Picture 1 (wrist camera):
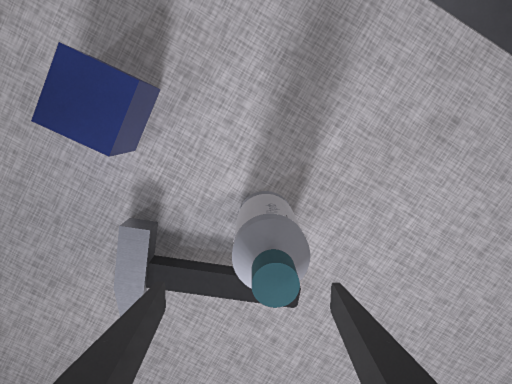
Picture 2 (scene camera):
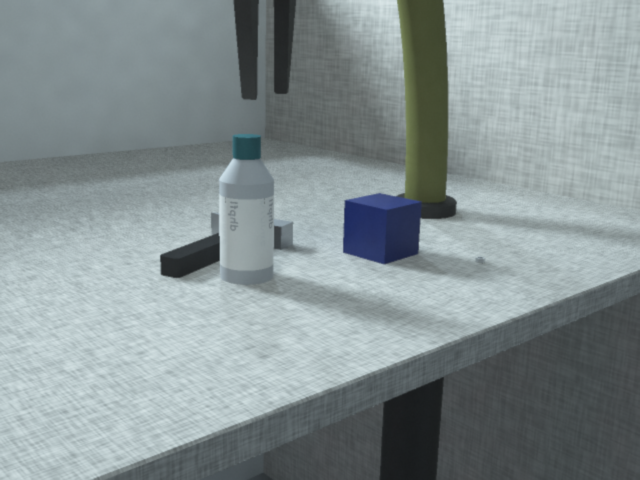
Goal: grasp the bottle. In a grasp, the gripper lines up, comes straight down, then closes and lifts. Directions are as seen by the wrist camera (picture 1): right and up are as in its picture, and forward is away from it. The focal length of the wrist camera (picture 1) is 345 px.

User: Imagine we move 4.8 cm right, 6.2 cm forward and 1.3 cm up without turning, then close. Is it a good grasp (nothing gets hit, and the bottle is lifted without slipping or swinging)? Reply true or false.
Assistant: false
